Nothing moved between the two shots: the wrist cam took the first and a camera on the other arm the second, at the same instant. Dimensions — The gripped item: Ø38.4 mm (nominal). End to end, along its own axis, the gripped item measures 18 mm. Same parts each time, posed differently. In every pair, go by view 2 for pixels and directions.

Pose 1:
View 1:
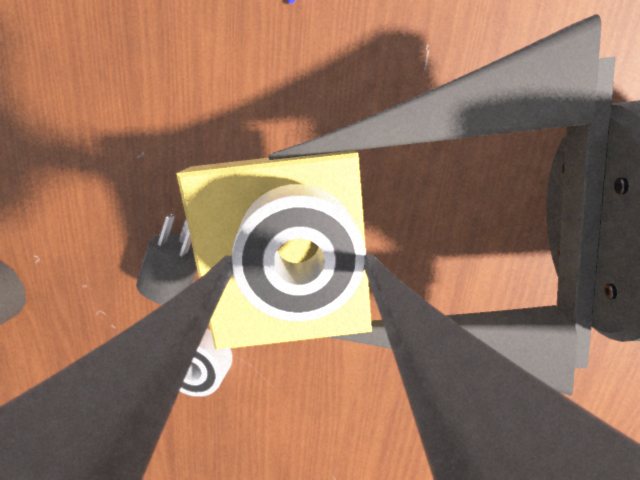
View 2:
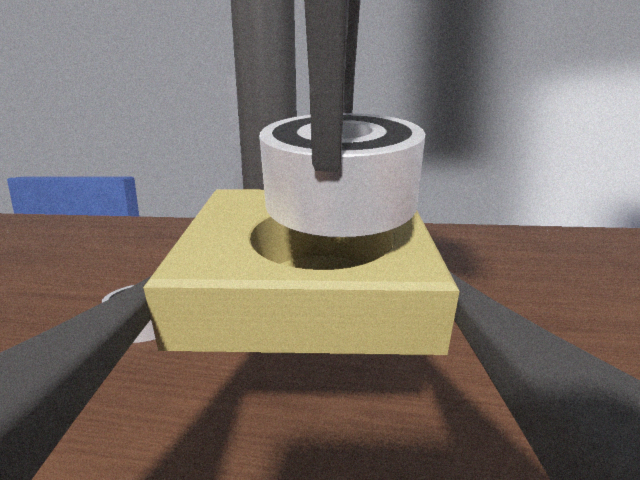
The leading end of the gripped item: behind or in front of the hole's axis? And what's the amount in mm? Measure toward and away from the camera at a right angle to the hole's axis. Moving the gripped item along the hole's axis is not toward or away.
2 mm in front
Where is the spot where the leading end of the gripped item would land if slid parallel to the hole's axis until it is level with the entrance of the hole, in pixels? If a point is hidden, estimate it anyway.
(339, 236)
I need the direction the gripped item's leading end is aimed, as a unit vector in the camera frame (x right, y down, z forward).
[0.02, 0.87, 0.49]

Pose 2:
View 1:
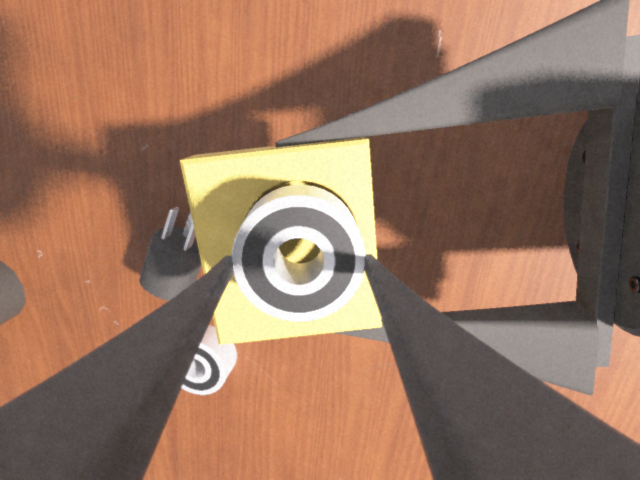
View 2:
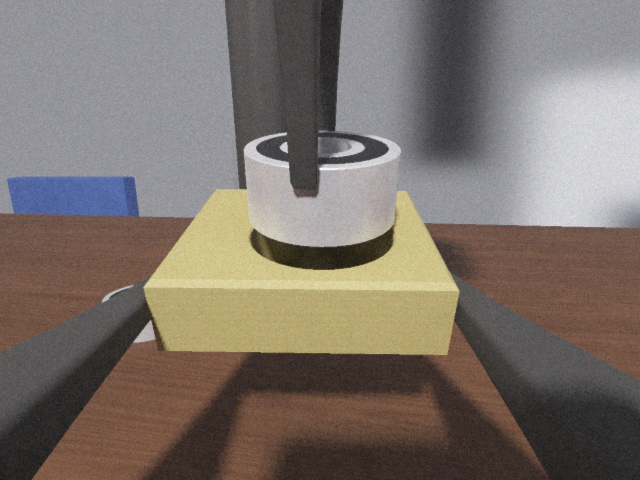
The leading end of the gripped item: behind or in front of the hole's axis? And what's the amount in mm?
0 mm
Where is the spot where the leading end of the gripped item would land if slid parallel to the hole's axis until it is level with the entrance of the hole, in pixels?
(321, 232)
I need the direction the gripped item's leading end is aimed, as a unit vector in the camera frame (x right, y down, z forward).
[0.00, 0.89, 0.45]
